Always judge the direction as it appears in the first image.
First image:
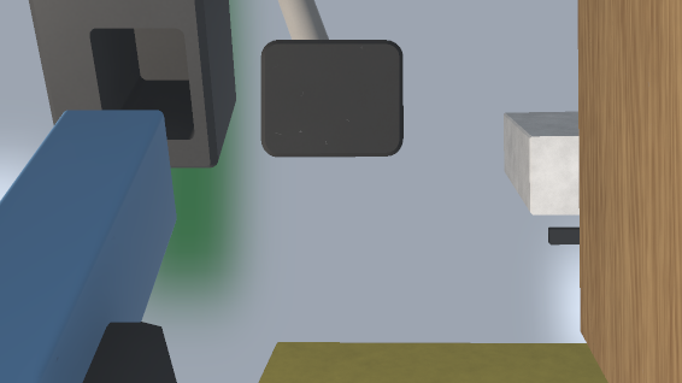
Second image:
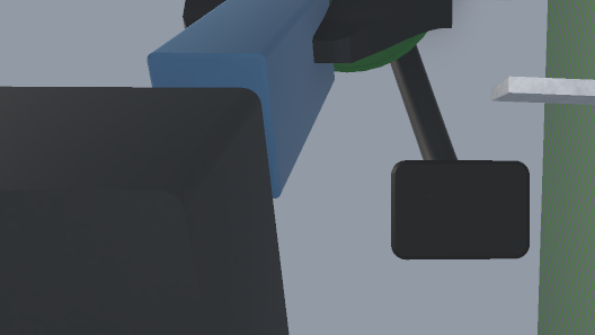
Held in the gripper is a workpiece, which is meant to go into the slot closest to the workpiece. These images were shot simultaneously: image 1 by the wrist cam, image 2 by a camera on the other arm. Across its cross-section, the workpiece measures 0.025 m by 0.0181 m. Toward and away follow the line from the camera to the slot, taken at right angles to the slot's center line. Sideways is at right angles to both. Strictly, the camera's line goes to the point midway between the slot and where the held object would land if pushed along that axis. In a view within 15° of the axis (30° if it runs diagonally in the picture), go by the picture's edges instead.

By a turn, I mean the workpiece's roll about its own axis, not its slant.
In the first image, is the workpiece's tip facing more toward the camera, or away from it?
away
